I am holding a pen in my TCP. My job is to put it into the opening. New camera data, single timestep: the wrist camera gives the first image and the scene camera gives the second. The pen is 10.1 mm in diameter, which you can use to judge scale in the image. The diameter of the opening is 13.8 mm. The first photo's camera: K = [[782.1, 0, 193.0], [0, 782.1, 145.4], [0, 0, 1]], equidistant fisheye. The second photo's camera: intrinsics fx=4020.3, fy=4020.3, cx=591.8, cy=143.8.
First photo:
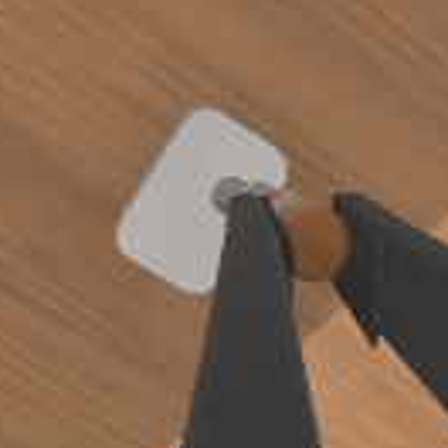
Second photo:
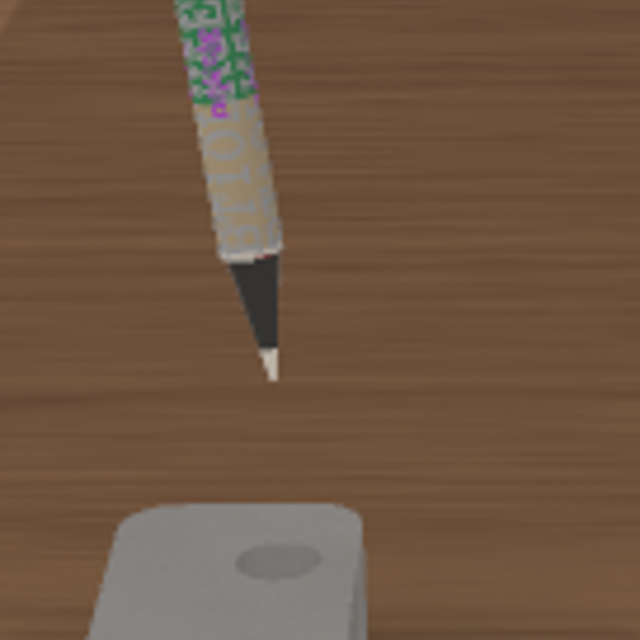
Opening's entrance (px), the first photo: (232, 196)
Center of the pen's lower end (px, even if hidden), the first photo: (253, 196)
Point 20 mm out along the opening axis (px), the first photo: (237, 209)
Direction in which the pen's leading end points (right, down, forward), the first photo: [0.01, 0.02, 1.00]
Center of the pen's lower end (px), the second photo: (274, 379)
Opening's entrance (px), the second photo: (278, 561)
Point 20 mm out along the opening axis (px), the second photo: (272, 446)
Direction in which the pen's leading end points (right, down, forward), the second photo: [0.14, 0.96, 0.25]
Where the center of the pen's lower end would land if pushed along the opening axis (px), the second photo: (282, 542)
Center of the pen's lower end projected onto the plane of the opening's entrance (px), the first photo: (243, 180)

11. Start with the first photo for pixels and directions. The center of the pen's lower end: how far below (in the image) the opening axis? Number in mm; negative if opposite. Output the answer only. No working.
-5.7

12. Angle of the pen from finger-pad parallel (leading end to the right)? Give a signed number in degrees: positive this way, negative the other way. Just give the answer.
3.0

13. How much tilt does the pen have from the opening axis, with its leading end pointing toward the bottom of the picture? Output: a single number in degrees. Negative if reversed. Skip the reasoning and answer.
8.4

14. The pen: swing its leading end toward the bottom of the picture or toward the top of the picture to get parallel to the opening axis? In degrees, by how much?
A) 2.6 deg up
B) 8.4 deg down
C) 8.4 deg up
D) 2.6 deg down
C
